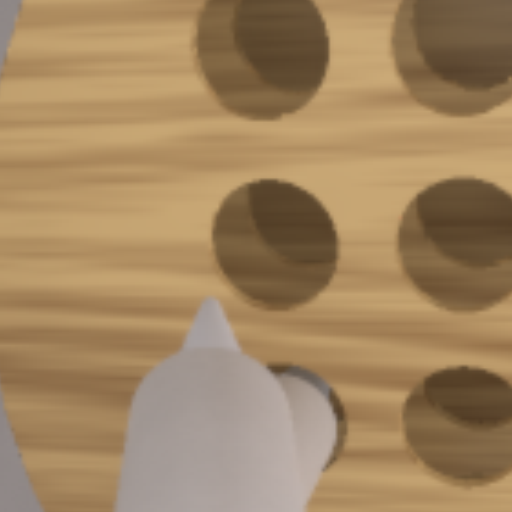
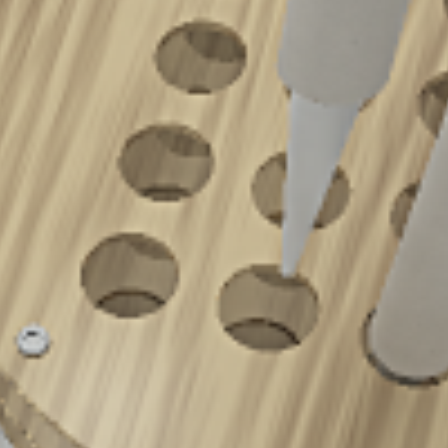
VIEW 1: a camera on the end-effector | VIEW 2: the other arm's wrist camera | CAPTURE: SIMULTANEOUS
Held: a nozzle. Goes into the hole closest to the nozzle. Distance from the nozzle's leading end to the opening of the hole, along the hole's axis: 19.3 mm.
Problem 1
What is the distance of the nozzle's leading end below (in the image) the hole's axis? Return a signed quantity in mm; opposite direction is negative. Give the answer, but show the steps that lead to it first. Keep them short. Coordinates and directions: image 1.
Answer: Tip at [210, 305], hole at [272, 246]
Gap along the axis ≈ 19.3 mm
Pushed straight in, it lands at [248, 262]
Its miss has a component of 17.3 px toward the bottom of the picture
Scale that way ≈ 7.36 px/mm
Offset = 17.3 / 7.36 = 2.4 mm
Answer: 2.4
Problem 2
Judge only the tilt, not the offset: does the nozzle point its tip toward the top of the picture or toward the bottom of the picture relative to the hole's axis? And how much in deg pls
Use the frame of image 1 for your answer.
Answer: 1 deg down
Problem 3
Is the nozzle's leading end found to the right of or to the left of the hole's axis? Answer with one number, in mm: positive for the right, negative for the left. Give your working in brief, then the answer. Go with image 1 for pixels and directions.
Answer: Tip at [210, 305], hole at [272, 246]
Gap along the axis ≈ 19.3 mm
Pushed straight in, it lands at [248, 262]
Its miss has a component of 24.1 px to the left
Scale that way ≈ 7.35 px/mm
Offset = 24.1 / 7.35 = 3.3 mm
Answer: -3.3
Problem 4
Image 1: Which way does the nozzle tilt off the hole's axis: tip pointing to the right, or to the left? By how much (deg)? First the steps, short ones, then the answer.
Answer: Tip at [210, 305]
50 mm back along its center line: [210, 467]
If it were straight, that would be at [62, 473]
The difference has a component of 143.0 px to the right
At about 10.91 px/mm, that's 143.0 / 10.91 = 13.1 mm
Its tail end leans asin(13.1 / 50) = 15° that way, so its tip points to the left
Answer: 15 deg left
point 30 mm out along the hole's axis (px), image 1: [213, 315]
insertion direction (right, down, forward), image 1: [0.20, -0.41, 0.89]
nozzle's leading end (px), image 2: [287, 271]
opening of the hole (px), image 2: [267, 306]
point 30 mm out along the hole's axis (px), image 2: [285, 215]
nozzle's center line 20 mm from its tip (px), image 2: [308, 177]
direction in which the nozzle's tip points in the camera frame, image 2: [0.04, 0.63, 0.78]
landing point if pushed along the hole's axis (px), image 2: [275, 326]
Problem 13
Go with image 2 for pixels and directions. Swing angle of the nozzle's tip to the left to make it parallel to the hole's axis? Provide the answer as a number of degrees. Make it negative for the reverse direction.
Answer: -1
